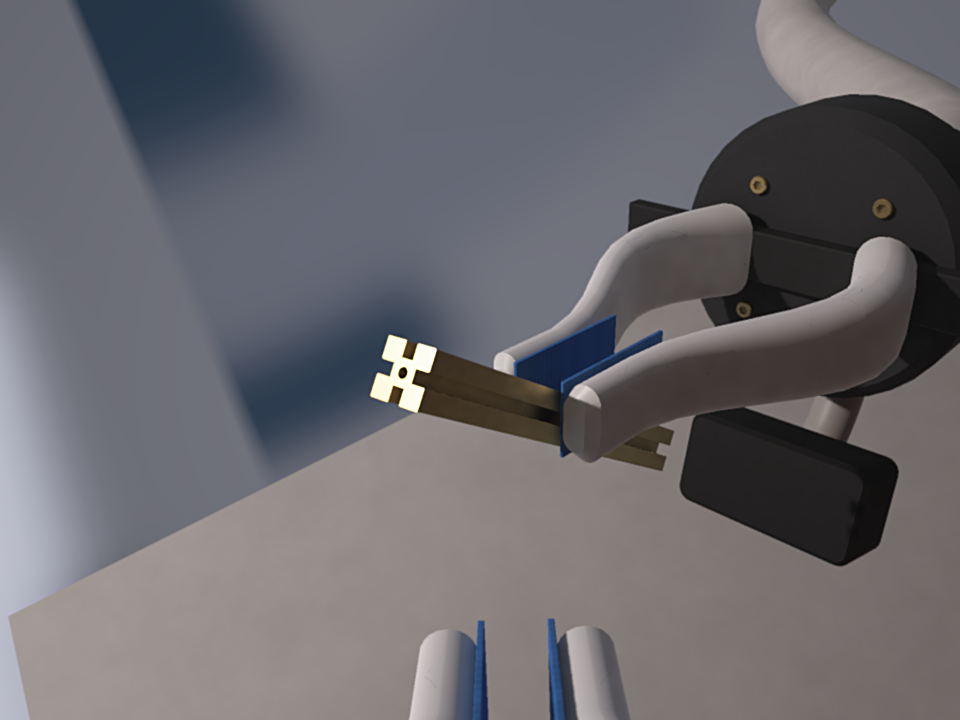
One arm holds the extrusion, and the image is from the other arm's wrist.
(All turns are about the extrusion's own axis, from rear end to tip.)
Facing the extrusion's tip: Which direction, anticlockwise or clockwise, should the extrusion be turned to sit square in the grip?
Clockwise
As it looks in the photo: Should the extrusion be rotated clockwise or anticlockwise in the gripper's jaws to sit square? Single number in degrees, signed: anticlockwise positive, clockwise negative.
-6
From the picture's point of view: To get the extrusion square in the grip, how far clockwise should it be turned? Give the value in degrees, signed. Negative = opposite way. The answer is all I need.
6
